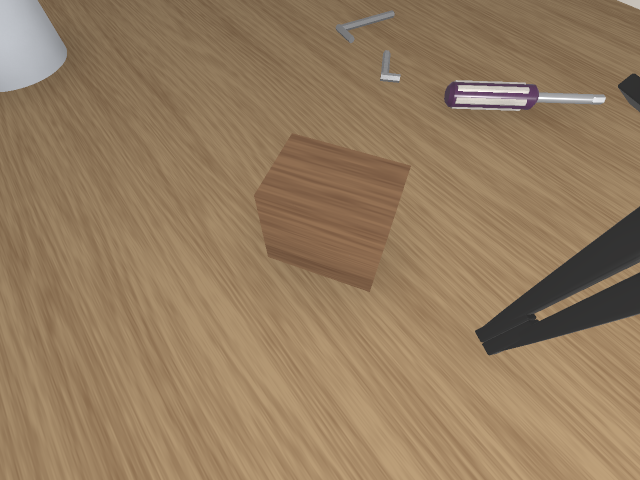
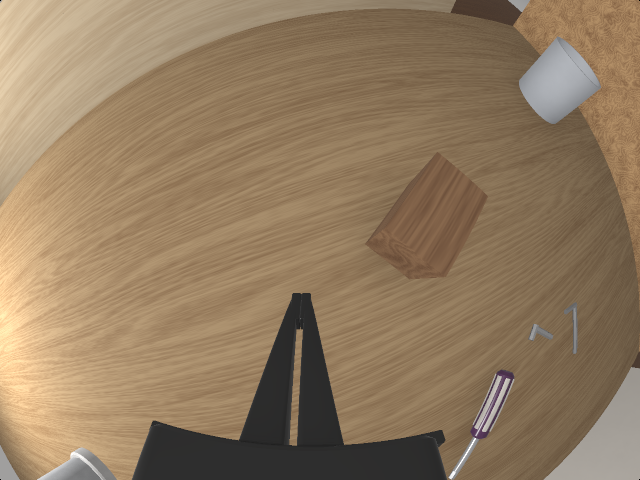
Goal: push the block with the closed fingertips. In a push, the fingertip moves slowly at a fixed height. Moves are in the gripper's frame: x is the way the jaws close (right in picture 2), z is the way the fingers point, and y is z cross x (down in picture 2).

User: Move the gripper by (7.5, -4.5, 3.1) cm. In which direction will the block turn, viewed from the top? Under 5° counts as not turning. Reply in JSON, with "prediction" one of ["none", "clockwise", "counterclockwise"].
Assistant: {"prediction": "clockwise"}

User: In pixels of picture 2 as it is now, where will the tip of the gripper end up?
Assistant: (404, 220)

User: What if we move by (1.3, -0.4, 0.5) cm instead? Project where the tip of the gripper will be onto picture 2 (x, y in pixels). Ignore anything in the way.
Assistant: (320, 289)
